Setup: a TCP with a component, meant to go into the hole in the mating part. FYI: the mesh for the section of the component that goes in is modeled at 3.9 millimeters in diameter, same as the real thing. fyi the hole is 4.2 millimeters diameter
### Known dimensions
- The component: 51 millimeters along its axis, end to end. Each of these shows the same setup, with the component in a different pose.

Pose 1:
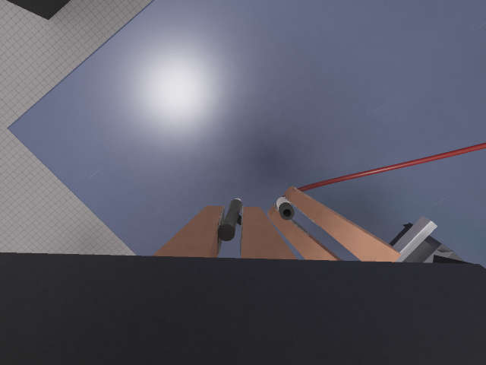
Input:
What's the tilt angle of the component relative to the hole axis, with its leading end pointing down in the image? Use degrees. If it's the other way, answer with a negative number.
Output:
1
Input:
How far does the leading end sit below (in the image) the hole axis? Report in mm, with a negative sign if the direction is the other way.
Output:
-8.8
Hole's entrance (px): [287, 213]
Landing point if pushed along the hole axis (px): [238, 196]
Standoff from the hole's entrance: 12.8 mm

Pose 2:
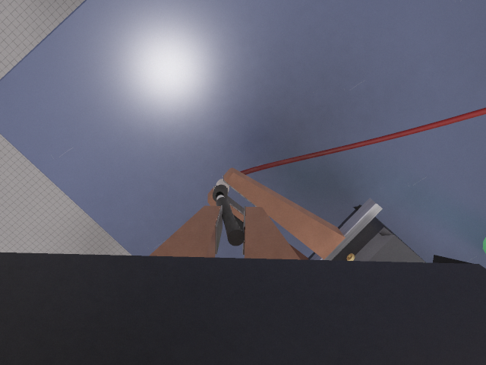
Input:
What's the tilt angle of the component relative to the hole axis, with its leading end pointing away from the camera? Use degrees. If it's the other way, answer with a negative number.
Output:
3
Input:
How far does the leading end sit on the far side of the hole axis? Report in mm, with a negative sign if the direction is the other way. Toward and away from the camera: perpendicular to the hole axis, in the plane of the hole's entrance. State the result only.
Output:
-1.4
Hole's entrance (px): [219, 195]
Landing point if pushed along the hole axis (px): [222, 193]
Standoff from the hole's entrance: 9.7 mm

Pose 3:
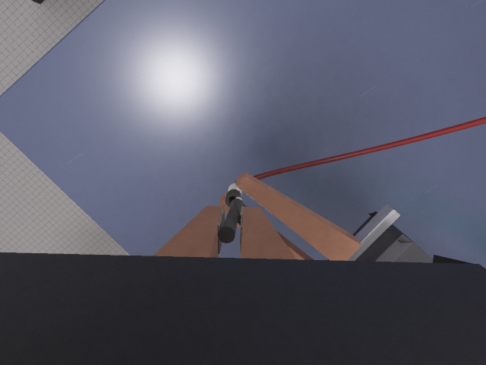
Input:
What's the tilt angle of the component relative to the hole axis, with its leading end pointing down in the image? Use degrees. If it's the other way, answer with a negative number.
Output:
1
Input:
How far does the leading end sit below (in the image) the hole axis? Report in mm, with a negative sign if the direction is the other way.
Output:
-0.6
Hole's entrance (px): [232, 200]
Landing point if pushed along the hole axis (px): [238, 199]
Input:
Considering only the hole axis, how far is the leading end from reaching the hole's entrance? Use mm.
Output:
Unclear from nearly end-on: about 0 to 12 mm. A side view would settle it.

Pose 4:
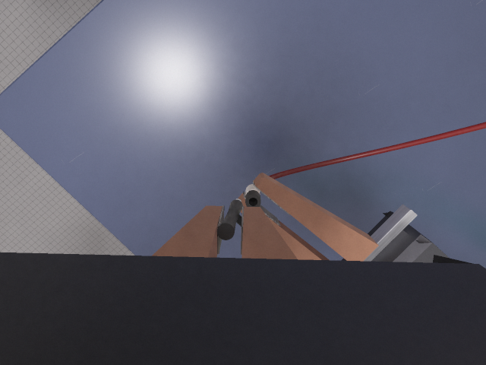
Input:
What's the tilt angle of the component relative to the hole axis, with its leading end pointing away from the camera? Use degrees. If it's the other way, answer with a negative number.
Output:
4
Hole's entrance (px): [253, 201]
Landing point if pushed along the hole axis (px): [237, 201]
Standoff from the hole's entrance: 1.6 mm

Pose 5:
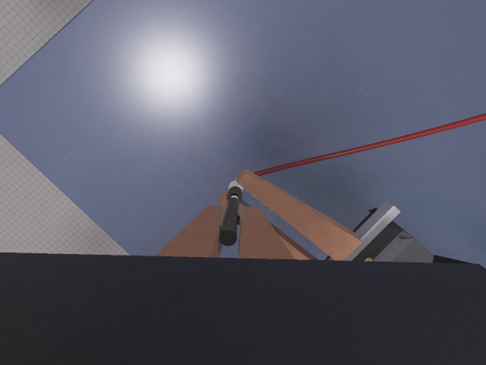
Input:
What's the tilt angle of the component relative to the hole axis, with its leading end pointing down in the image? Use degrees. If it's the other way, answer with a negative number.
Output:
0
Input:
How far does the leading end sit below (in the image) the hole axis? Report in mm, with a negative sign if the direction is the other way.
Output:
0.0
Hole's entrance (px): [234, 197]
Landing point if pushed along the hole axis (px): [234, 197]
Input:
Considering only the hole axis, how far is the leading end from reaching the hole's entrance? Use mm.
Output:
Unclear from nearly end-on: about 0 to 11 mm. A side view would settle it.

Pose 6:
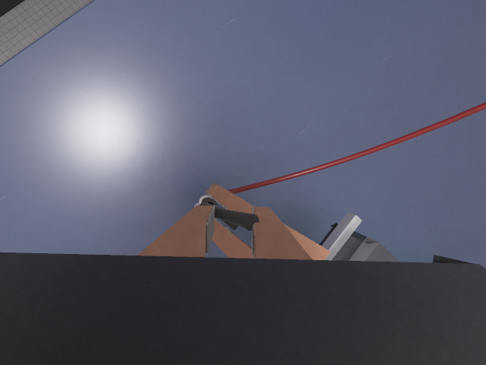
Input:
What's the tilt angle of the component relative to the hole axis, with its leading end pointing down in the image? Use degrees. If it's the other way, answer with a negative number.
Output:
-1
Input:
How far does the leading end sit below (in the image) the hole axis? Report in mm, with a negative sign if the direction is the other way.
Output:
0.1
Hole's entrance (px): [209, 206]
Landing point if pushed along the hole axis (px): [197, 206]
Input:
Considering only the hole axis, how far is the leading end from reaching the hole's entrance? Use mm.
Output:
Unclear from nearly end-on: about 0 to 9 mm. A side view would settle it.

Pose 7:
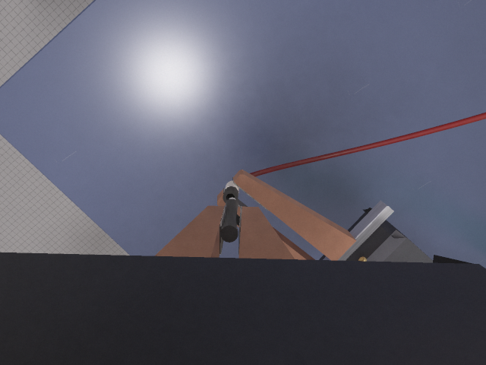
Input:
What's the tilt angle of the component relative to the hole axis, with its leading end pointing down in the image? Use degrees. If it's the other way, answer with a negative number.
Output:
3
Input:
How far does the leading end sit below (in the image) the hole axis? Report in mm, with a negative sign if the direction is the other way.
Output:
0.2
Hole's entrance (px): [230, 197]
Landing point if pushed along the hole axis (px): [232, 197]
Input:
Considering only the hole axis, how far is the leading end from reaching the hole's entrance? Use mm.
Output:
Unclear from nearly end-on: about 0 to 15 mm. A side view would settle it.

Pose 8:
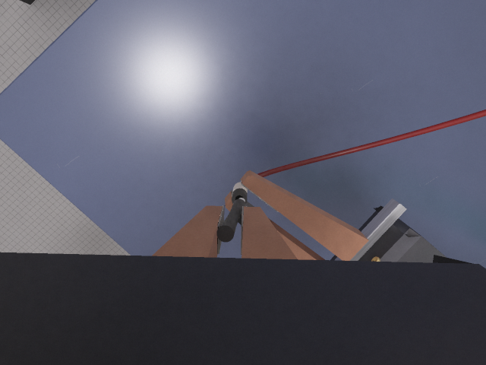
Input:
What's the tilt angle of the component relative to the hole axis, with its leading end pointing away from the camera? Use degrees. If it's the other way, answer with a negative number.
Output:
2
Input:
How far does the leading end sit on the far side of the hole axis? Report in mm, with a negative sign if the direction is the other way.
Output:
0.4
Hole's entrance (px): [239, 199]
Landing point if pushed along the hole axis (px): [241, 200]
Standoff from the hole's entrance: 1.7 mm
